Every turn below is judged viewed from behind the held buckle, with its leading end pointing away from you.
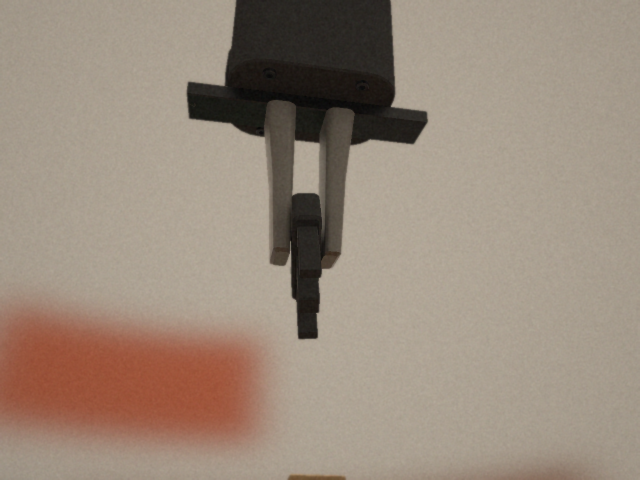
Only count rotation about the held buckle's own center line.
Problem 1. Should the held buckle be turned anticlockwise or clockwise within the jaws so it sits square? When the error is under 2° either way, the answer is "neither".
anticlockwise
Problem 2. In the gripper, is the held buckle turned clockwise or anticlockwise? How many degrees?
6.9° clockwise
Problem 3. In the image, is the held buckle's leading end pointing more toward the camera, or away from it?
toward
